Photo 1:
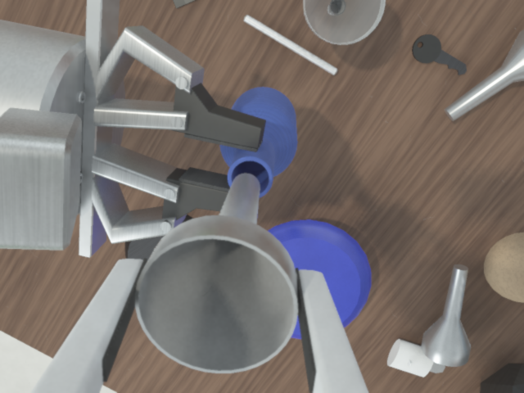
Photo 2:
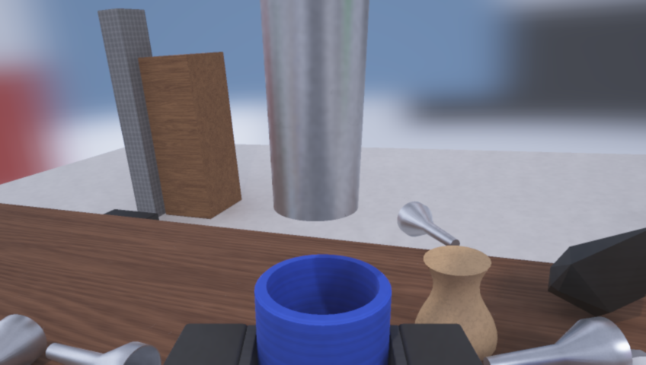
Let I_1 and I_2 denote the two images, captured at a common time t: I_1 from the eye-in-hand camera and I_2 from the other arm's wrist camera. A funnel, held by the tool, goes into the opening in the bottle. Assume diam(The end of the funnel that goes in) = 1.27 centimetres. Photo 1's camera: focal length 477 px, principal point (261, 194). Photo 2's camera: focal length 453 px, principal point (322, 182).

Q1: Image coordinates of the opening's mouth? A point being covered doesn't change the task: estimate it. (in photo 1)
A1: (250, 178)
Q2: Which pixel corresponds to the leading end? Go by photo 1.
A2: (246, 186)
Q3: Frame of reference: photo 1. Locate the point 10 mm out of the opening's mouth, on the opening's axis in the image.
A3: (248, 188)
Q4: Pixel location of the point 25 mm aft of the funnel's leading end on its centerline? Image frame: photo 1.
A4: (239, 214)
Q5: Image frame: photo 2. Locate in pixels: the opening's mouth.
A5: (322, 282)
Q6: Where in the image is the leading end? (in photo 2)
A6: (316, 205)
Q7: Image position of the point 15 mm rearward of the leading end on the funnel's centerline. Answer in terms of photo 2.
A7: (315, 78)
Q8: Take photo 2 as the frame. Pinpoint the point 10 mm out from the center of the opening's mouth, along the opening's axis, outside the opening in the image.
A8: (322, 210)
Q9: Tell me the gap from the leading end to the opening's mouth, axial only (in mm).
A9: 11
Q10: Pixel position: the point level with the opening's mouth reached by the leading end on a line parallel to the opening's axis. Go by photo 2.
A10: (316, 286)
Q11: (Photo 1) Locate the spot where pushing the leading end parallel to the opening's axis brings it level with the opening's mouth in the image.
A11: (248, 176)
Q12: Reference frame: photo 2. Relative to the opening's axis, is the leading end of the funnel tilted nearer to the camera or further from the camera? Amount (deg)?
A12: 0°
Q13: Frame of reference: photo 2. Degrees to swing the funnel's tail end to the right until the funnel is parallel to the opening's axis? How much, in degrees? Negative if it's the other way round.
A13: 0
